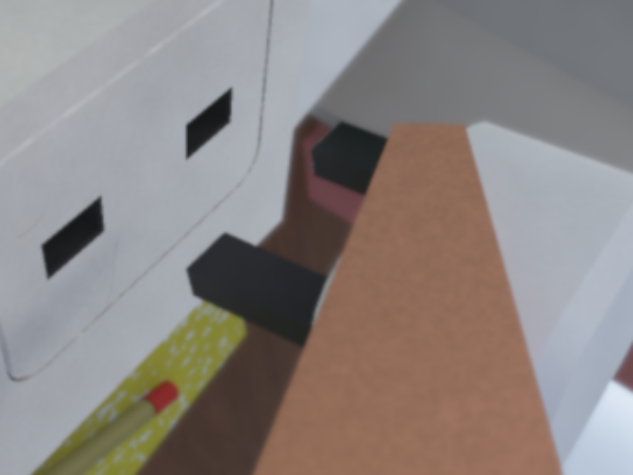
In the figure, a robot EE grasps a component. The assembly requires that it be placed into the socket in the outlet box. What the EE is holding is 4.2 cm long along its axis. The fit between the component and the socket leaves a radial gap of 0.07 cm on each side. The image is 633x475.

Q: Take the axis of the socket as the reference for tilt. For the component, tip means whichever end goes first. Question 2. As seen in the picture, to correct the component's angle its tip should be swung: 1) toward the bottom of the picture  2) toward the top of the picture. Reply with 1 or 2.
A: 2
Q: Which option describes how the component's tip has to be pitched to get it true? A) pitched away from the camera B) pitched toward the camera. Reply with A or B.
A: B
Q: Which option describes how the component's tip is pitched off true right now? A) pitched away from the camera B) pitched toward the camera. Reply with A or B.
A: A
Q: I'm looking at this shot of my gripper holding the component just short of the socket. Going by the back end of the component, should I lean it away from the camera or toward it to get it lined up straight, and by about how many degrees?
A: Away from the camera, 12°
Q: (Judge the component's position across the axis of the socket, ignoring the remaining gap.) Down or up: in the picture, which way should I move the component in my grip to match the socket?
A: down
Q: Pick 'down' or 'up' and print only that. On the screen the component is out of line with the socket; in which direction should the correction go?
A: down
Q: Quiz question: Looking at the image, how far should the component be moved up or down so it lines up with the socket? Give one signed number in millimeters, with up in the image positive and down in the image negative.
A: -4.9 mm
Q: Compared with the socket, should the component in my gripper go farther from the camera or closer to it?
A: It should go closer to the camera.
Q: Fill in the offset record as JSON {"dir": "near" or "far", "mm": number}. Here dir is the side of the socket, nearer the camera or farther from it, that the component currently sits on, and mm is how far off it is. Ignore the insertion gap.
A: {"dir": "far", "mm": 3.1}
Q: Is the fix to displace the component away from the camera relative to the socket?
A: No
